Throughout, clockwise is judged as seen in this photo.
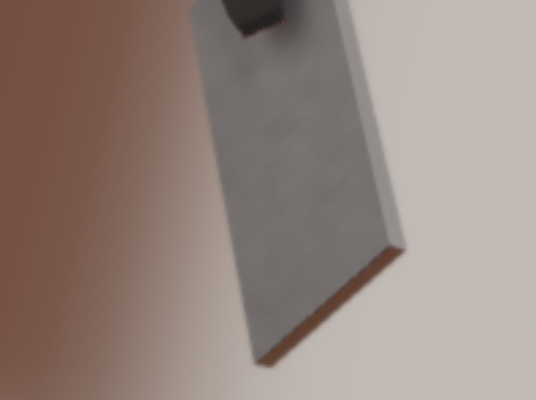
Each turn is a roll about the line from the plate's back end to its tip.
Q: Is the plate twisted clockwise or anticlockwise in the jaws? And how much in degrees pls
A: Anticlockwise, 30°
